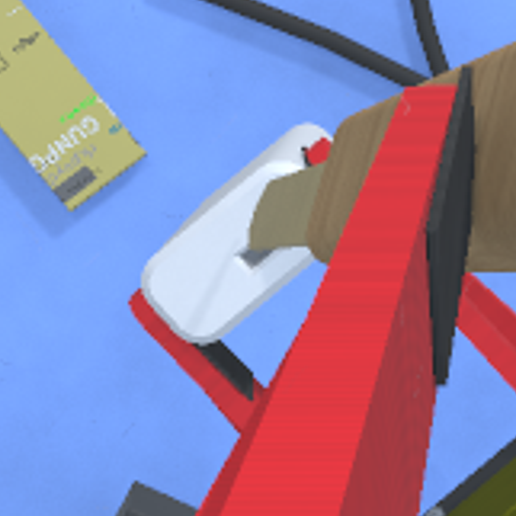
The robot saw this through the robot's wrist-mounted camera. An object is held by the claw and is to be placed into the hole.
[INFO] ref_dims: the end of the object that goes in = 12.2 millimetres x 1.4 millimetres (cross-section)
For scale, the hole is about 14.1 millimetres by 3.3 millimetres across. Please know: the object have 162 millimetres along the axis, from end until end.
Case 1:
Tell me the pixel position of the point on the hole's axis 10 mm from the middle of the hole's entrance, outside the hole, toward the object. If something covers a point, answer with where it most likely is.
(269, 250)

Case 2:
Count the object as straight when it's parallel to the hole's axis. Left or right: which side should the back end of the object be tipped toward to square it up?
Left

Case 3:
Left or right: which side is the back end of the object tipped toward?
Right

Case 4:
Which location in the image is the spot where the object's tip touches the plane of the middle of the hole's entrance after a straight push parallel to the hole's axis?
(255, 215)

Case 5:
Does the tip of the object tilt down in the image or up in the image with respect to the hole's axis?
down

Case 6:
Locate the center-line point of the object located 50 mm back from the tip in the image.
(316, 203)

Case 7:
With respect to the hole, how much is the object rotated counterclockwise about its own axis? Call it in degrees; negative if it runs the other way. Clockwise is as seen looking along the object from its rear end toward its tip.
32

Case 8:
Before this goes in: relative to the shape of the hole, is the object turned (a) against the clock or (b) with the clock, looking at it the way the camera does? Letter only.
a

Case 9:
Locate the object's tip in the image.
(254, 217)

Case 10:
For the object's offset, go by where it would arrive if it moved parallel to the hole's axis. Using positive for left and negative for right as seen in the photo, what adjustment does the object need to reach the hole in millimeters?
-3.4 mm

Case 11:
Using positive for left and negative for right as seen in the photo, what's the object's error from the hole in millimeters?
+3.4 mm

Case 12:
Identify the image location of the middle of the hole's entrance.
(275, 239)

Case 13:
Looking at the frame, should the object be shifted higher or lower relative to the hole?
Lower

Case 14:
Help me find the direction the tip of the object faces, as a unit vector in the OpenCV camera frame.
[-0.39, 0.13, 0.91]

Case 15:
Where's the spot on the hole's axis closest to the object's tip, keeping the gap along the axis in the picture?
(273, 241)
